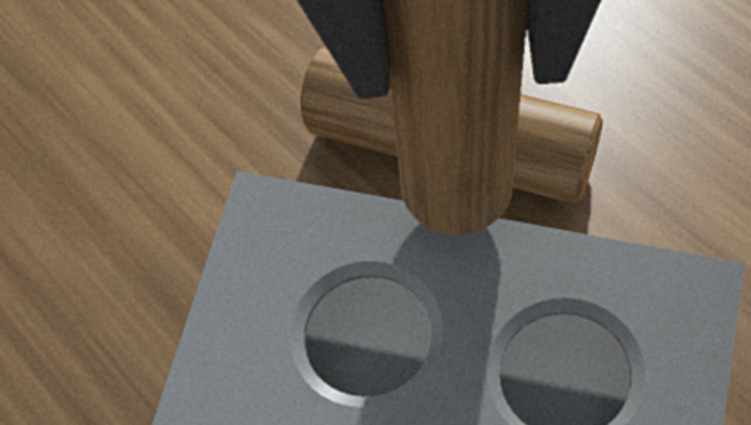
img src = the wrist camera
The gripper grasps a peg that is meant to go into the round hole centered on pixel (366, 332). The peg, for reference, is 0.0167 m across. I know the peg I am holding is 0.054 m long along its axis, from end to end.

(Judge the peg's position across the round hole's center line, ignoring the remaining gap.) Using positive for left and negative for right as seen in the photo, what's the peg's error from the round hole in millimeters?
-18.2 mm
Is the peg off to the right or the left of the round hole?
It's off to the right.
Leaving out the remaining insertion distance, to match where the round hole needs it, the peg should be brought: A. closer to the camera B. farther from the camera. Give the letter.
A
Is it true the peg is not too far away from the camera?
No
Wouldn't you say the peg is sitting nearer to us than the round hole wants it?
No
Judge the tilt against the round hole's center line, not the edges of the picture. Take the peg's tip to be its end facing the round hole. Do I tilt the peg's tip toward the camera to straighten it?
No.
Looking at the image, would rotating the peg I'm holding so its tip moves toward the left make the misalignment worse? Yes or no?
Yes
